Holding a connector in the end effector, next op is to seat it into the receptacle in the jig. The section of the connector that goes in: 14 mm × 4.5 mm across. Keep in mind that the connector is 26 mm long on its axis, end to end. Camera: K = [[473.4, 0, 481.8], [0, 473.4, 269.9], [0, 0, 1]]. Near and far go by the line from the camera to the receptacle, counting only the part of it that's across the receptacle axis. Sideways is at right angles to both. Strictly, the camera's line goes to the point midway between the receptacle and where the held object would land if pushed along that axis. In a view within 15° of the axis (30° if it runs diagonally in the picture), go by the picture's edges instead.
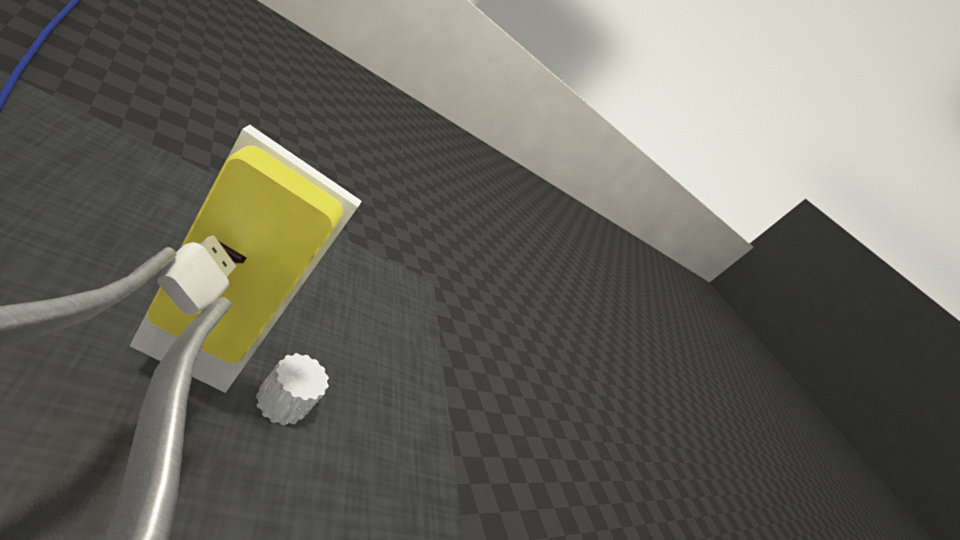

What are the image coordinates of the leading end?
(220, 252)

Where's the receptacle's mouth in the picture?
(226, 251)

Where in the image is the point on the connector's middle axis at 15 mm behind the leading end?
(197, 275)

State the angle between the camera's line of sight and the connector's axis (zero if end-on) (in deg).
46

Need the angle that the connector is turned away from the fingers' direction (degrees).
5

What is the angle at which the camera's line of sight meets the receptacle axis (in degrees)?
41

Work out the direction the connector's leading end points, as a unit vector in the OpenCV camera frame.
[0.07, -0.57, 0.82]

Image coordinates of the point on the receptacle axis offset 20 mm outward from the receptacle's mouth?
(197, 279)

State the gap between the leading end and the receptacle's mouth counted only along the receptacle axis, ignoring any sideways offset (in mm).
4.4

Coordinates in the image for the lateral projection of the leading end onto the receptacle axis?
(220, 257)

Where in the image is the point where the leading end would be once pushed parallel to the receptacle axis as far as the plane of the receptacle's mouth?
(226, 246)

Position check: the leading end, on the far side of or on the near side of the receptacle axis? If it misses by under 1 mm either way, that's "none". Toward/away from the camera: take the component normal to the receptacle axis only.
near side

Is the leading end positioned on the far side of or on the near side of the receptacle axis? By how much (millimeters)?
2.0 mm to the near side

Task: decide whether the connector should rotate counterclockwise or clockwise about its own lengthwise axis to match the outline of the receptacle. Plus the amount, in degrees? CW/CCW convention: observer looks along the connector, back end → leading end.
35° counterclockwise

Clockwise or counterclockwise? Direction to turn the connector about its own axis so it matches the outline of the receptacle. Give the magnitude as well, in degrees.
35° counterclockwise

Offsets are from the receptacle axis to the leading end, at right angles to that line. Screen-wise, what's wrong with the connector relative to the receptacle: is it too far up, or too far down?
It's too far up on the screen.

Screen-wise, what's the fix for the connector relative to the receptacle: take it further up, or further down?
Take it further down on the screen.

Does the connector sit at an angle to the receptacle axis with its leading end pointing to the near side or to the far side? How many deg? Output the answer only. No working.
5° to the near side

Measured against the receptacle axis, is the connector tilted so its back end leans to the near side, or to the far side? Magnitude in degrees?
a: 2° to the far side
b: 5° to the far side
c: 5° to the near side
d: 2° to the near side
b

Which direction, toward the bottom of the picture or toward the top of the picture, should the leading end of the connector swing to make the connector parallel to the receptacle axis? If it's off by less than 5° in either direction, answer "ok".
ok
